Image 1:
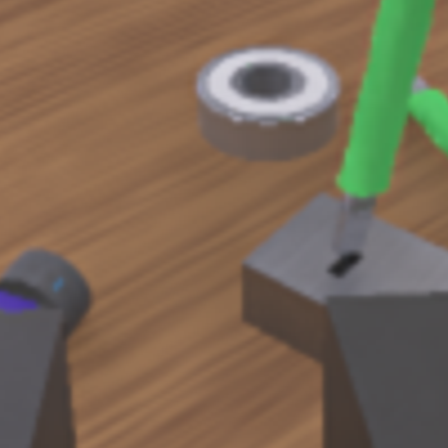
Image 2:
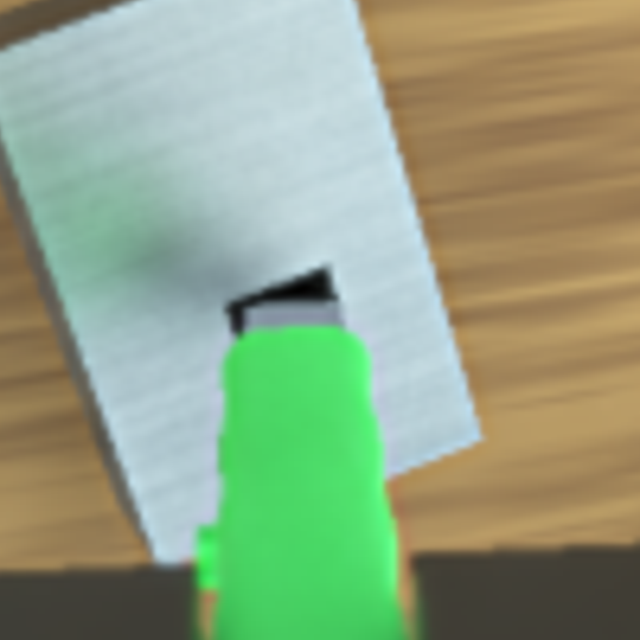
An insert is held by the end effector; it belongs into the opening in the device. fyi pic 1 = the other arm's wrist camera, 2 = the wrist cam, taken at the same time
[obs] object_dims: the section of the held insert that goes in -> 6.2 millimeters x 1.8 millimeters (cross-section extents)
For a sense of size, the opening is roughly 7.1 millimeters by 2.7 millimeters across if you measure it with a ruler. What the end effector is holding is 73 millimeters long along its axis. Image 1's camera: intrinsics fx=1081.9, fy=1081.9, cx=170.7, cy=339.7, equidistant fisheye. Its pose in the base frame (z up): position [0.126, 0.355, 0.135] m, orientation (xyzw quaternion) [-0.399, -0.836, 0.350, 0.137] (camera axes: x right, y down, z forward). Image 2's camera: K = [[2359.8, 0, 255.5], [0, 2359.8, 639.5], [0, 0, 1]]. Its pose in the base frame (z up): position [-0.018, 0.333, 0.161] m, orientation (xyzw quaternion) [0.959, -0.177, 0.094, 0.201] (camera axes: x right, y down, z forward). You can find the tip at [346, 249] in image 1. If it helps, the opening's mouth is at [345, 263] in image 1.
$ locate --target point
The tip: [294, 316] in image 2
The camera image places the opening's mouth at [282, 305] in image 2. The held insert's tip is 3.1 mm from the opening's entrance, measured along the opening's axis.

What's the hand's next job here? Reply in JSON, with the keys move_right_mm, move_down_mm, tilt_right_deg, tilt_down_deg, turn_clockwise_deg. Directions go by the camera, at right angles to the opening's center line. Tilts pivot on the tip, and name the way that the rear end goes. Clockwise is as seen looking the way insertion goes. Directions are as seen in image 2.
{"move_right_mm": 0.1, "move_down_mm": 0.0, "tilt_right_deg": 15, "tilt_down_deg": -3, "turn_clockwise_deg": -15}
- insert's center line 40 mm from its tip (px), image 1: [403, 23]
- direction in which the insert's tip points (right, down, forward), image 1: [-0.14, 0.81, 0.58]
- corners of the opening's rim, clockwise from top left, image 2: [226, 306], [326, 267], [338, 305], [239, 343]
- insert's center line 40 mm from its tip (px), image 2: [304, 552]
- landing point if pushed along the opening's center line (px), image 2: [281, 306]
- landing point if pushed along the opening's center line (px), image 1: [345, 263]
